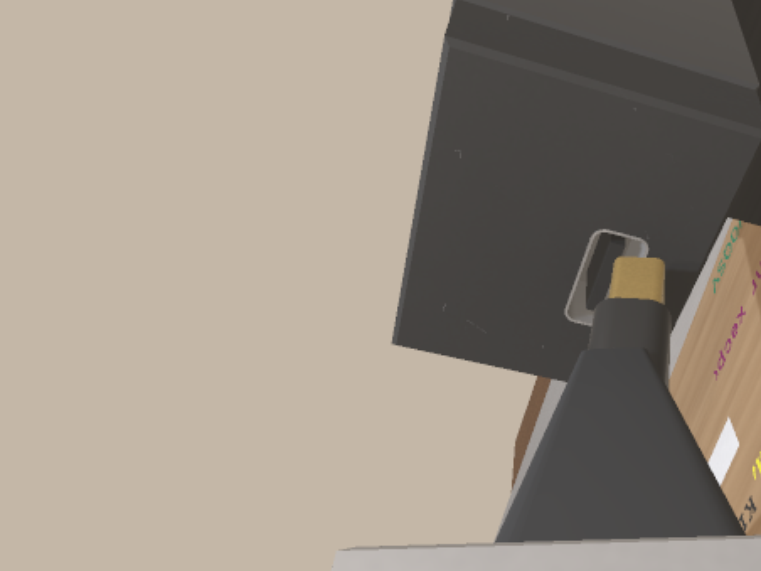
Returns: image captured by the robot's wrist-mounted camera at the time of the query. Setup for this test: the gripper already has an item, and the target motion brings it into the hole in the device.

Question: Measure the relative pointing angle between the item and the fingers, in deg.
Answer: 10°
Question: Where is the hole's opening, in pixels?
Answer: (605, 281)
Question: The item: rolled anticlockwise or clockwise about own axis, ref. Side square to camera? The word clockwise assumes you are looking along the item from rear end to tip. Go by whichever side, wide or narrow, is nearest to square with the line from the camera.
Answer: Anticlockwise
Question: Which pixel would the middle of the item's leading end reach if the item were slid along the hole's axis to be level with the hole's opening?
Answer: (638, 281)
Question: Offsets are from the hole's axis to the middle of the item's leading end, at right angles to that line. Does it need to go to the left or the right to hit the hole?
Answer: left
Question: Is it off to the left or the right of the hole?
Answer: right
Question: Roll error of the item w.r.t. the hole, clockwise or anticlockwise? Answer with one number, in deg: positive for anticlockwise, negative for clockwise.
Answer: 20
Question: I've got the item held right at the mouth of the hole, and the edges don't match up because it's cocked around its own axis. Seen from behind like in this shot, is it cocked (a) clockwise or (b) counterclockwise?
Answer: b
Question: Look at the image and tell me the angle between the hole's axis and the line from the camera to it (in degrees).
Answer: 37°
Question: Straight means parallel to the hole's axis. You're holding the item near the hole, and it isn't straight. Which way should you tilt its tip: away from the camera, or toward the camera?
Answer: away
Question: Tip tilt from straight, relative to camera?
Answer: 7° toward the camera.
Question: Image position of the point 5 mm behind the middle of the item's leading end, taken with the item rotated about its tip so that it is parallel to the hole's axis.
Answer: (641, 318)
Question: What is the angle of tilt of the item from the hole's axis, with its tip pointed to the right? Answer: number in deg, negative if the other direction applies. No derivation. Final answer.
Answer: 7
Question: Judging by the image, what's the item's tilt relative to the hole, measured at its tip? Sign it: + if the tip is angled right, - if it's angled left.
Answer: 7°
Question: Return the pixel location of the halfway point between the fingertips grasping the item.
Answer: (616, 426)
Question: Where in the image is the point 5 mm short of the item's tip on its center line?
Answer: (637, 321)
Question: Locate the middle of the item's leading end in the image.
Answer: (639, 297)
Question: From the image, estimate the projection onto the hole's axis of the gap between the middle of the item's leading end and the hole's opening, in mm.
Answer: 4.0 mm
